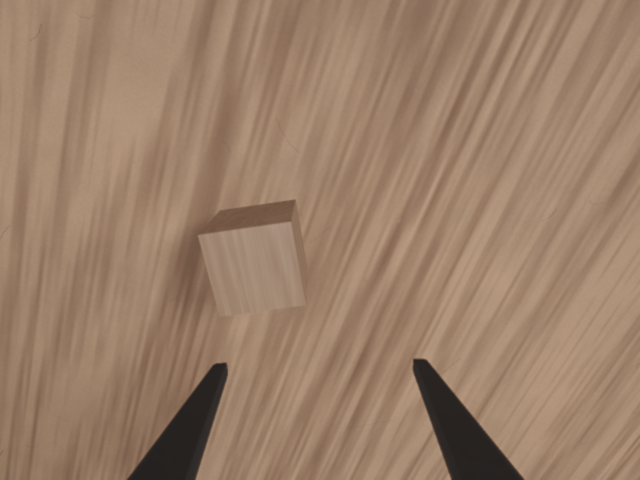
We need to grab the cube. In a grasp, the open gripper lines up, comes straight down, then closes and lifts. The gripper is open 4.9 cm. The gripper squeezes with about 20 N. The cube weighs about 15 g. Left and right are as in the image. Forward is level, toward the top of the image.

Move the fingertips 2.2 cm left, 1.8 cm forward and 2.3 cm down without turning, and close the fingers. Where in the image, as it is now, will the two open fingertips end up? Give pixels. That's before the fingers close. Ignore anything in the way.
(167, 268) and (328, 265)

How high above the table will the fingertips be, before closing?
3.3 cm

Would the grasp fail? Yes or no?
Yes
